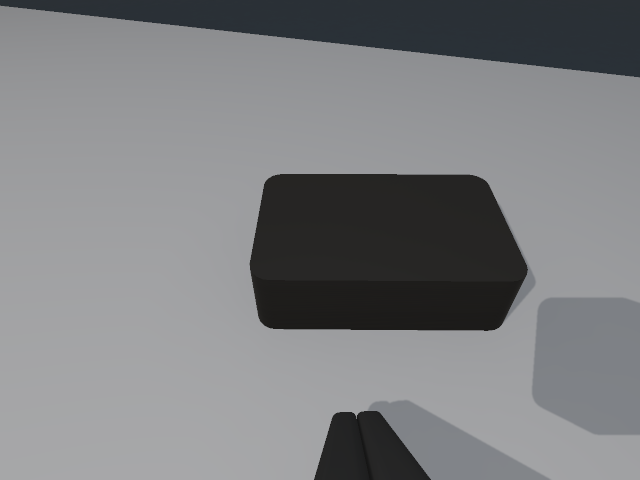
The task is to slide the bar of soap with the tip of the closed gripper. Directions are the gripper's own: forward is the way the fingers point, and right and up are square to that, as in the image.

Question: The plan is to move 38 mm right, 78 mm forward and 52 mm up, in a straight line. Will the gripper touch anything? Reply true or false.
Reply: true

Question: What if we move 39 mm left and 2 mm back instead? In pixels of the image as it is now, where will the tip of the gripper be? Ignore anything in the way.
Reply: [193, 438]

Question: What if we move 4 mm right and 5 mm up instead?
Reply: [374, 406]

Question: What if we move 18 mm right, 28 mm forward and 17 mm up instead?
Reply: [405, 317]
